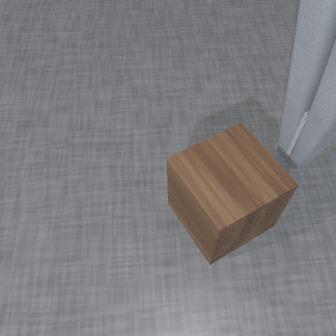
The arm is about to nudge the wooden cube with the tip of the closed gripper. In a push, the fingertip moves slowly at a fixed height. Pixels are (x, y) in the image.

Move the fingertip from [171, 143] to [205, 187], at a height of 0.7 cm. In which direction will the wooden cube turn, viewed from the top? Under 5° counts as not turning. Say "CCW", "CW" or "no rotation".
no rotation

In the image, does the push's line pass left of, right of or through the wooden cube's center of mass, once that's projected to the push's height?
Through it

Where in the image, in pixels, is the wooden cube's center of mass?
[225, 195]

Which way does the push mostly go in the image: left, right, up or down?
down
